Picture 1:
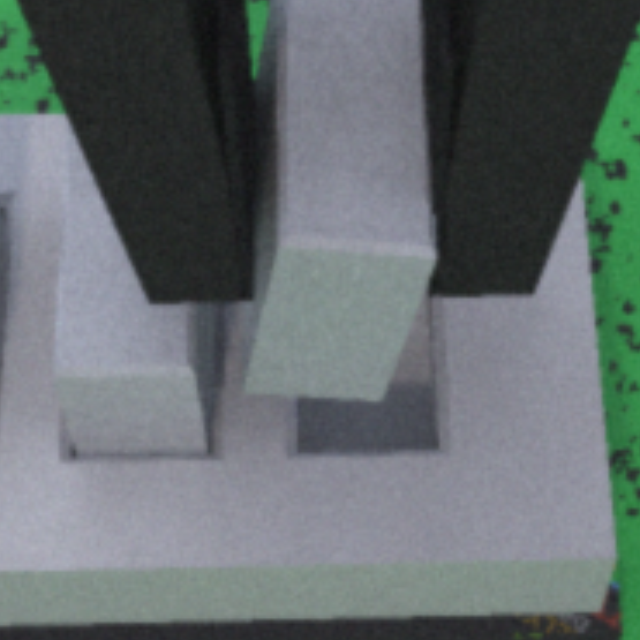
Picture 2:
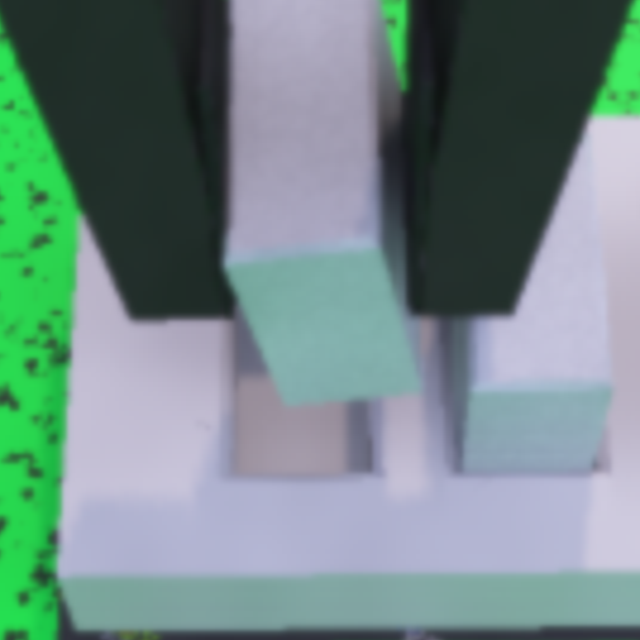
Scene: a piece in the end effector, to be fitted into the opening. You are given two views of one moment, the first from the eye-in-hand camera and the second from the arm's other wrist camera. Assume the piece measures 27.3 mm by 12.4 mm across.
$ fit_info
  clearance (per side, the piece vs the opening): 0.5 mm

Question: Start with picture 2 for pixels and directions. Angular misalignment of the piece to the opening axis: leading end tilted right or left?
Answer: Right
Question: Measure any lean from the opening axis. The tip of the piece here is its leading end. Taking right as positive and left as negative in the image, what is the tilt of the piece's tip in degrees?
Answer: 10°
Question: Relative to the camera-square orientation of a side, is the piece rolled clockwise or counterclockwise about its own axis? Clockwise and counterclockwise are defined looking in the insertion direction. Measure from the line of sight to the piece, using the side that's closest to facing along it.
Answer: Clockwise
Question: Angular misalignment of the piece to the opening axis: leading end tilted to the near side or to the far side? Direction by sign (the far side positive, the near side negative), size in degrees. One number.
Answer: 0
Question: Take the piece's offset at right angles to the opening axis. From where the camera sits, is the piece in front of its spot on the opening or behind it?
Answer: behind
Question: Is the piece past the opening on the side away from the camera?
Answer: Yes
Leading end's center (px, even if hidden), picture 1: (309, 268)
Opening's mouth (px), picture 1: (364, 315)
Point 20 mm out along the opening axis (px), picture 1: (364, 197)
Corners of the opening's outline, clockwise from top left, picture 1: (294, 194), (427, 191), (439, 444), (296, 447)
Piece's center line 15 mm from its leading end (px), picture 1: (335, 174)
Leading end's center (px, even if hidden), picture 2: (352, 272)
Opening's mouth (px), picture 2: (300, 338)
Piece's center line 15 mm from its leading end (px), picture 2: (322, 178)
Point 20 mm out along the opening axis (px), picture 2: (295, 221)
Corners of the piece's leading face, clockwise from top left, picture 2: (293, 163), (408, 149), (416, 390), (293, 402)
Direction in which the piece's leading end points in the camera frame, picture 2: [0.19, 0.43, 0.88]
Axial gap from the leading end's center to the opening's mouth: 10.2 mm
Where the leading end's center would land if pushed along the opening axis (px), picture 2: (352, 329)
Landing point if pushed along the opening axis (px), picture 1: (312, 325)
